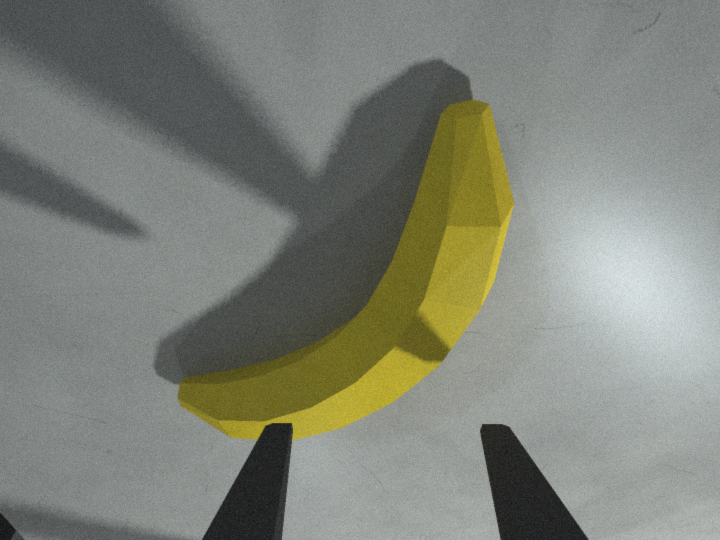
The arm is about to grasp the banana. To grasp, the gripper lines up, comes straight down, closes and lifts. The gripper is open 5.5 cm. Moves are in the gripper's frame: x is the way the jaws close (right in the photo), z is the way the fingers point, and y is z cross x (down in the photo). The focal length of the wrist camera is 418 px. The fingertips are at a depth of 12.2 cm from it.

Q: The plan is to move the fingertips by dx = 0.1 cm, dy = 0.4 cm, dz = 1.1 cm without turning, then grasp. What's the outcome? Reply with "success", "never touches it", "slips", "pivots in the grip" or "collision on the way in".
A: never touches it

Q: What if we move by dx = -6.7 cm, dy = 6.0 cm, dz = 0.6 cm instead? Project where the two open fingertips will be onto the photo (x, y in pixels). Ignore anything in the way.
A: (136, 492) and (277, 492)

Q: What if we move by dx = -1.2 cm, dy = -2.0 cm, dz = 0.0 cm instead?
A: (240, 385) and (452, 386)
